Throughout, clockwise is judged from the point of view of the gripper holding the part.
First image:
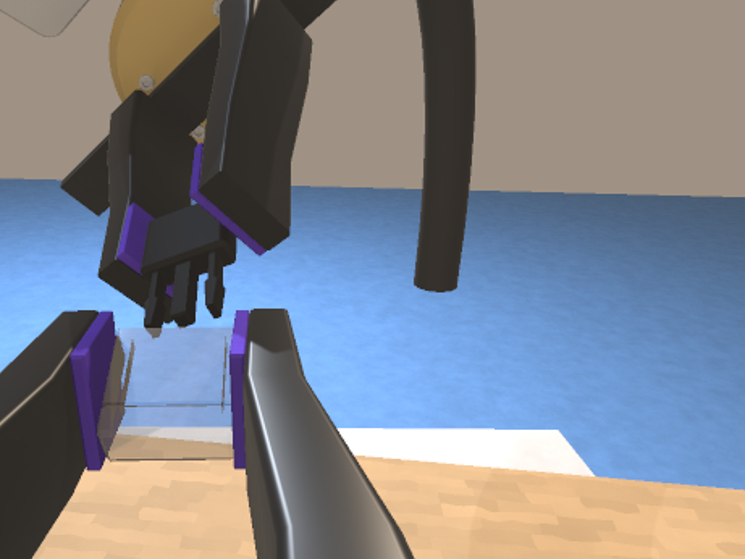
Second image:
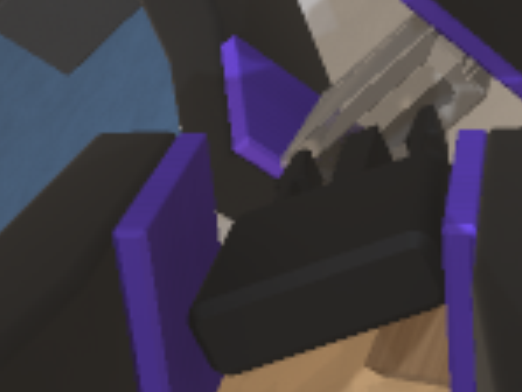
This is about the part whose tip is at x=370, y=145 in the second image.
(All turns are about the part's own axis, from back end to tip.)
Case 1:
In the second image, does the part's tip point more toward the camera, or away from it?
away
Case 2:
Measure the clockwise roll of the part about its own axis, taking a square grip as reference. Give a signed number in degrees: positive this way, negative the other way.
-19
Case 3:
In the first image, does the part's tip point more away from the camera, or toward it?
toward
